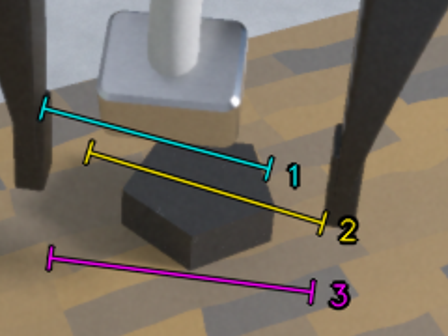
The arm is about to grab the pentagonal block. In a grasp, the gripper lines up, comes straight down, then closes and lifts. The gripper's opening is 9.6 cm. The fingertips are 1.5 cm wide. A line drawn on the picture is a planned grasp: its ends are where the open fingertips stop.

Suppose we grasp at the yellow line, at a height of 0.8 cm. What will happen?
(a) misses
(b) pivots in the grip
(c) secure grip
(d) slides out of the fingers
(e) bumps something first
c
